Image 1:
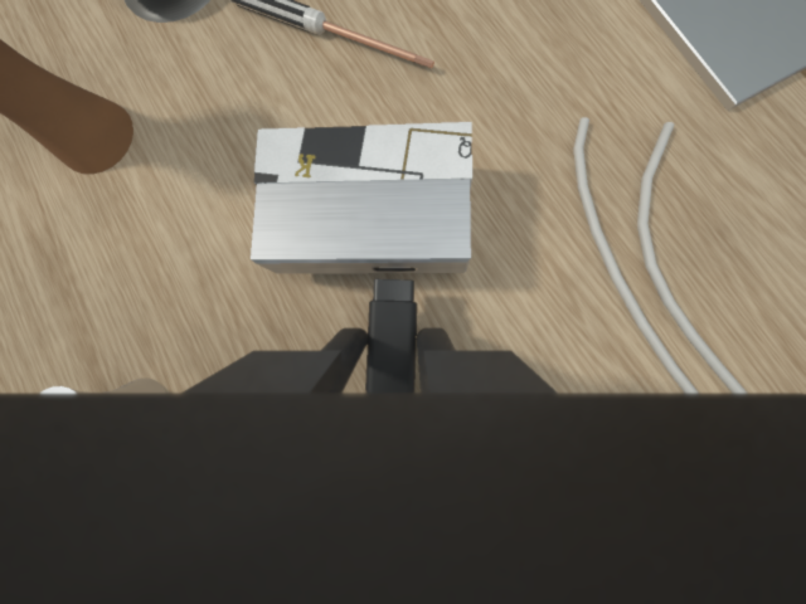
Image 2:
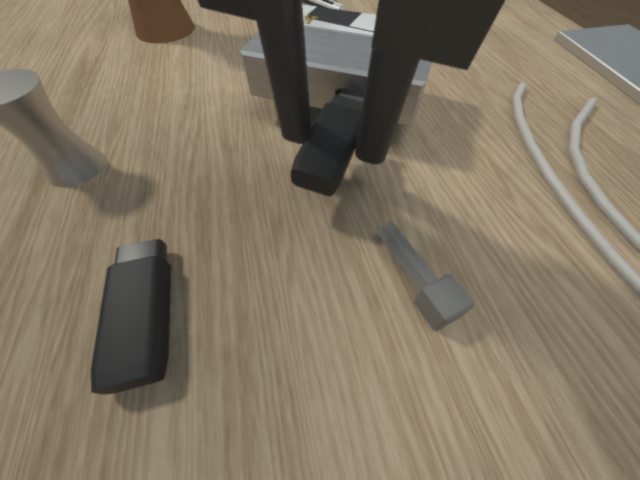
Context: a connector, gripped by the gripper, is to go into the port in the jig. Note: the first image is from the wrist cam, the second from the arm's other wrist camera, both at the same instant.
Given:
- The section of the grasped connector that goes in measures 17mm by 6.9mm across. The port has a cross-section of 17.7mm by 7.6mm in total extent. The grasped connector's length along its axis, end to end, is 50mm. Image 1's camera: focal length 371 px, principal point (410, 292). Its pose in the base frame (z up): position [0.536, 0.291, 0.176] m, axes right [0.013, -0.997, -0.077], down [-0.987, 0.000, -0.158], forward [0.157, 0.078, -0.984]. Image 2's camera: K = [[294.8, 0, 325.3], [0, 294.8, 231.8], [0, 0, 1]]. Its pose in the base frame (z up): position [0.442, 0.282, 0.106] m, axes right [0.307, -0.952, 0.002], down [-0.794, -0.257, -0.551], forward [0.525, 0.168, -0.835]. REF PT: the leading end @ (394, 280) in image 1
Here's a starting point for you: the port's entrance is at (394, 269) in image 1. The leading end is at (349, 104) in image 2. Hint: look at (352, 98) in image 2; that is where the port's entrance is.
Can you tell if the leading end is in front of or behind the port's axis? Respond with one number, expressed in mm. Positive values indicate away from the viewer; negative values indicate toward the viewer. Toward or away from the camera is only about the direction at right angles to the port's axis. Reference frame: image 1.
0

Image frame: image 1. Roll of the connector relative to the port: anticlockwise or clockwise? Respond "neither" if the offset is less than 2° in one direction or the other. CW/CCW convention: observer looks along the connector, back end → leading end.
clockwise

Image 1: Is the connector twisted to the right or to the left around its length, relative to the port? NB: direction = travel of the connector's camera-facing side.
right

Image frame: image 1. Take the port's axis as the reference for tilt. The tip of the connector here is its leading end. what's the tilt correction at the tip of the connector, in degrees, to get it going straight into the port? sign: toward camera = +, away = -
-2°

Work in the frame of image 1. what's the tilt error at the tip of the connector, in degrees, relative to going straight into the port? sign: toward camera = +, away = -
+2°
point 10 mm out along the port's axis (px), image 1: (394, 292)
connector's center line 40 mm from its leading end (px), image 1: (390, 377)
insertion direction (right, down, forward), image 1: [0.01, -0.99, 0.16]
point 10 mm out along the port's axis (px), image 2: (347, 111)
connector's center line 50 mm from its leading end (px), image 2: (312, 182)
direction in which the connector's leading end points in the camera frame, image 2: [0.33, -0.81, 0.49]
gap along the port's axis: 5 mm
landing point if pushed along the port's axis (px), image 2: (352, 99)
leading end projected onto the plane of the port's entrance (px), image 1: (394, 269)
